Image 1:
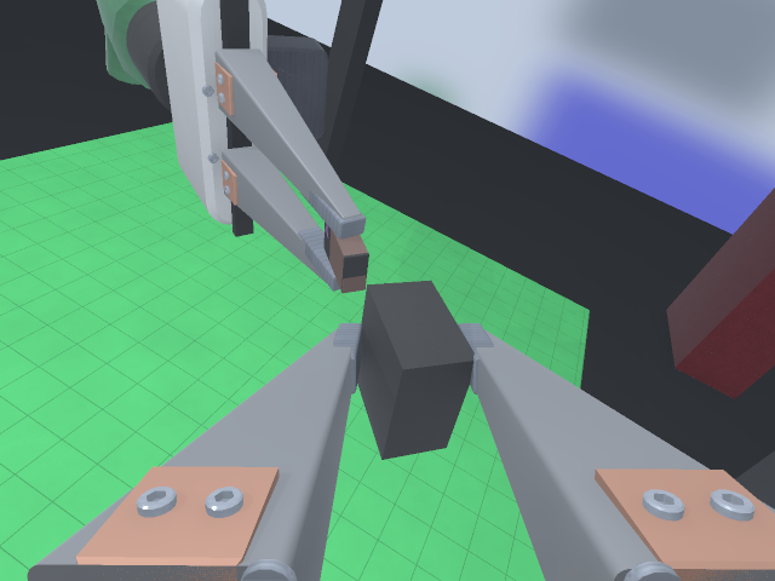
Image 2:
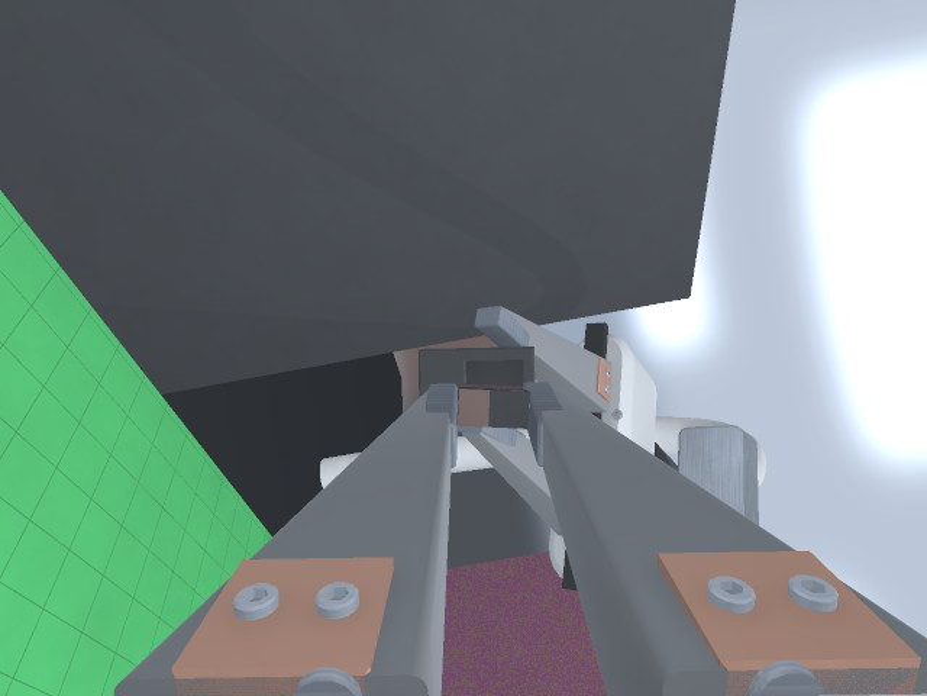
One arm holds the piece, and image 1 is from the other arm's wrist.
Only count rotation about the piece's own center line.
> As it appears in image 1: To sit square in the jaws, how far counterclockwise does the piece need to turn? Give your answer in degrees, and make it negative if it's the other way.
-3.6
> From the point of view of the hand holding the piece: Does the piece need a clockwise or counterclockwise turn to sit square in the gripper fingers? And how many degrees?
Counterclockwise, 3.6°
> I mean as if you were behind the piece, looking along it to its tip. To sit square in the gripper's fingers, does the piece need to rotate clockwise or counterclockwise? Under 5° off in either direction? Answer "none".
none
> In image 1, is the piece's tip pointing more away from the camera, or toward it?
Toward
